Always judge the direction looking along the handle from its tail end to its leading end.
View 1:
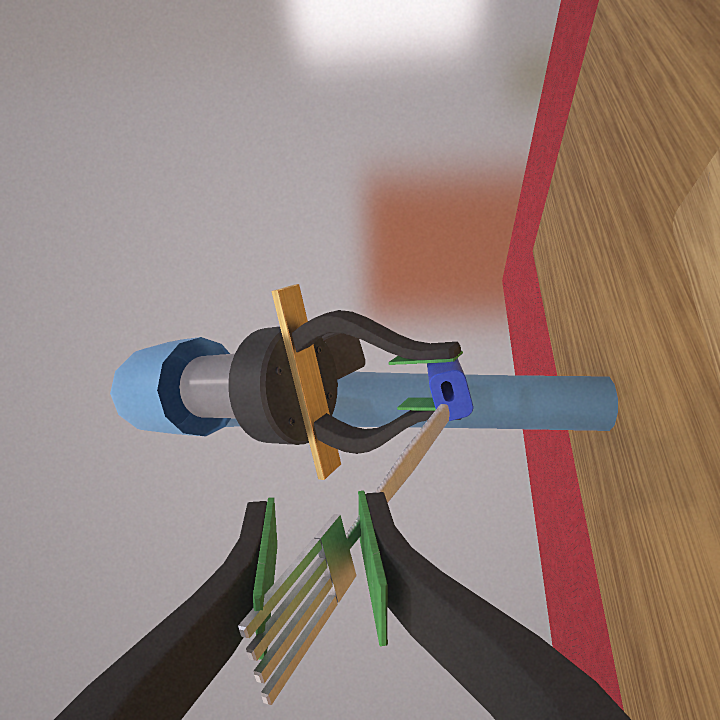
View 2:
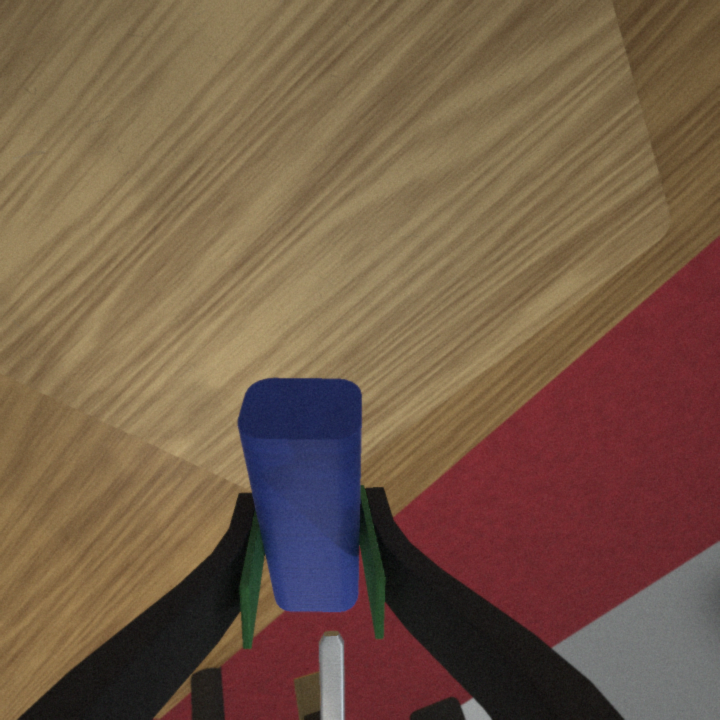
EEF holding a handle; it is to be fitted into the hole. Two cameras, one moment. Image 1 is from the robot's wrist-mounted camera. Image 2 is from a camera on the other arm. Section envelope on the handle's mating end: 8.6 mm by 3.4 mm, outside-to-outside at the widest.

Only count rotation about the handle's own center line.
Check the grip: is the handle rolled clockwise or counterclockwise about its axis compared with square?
counterclockwise
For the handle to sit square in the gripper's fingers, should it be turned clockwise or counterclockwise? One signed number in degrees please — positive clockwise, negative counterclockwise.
+14
